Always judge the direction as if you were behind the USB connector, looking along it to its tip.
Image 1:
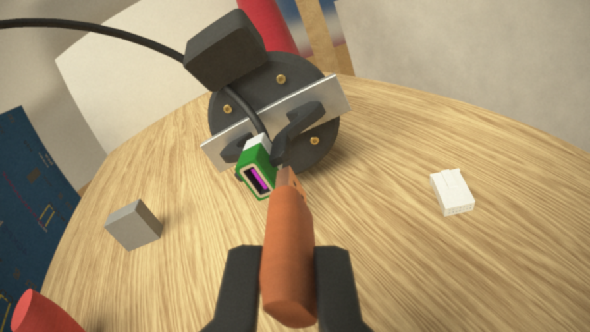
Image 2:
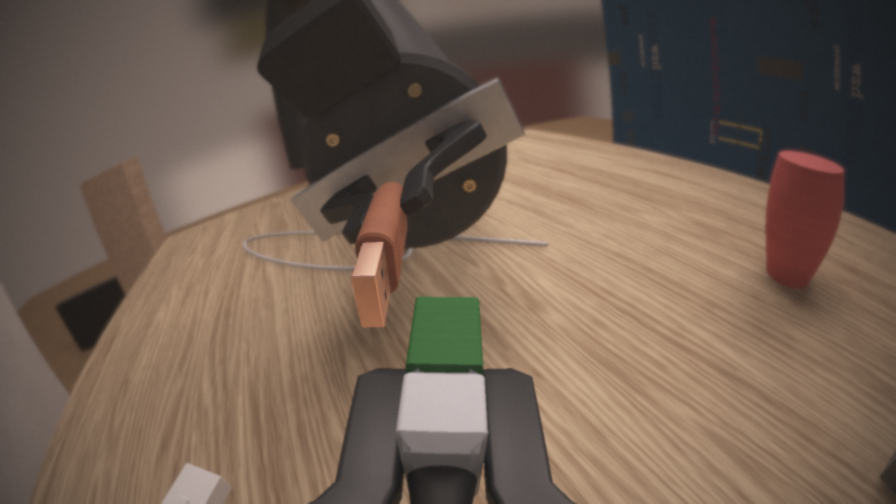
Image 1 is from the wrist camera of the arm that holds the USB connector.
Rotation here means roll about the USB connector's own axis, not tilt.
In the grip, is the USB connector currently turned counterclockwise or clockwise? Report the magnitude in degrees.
Counterclockwise, 27°
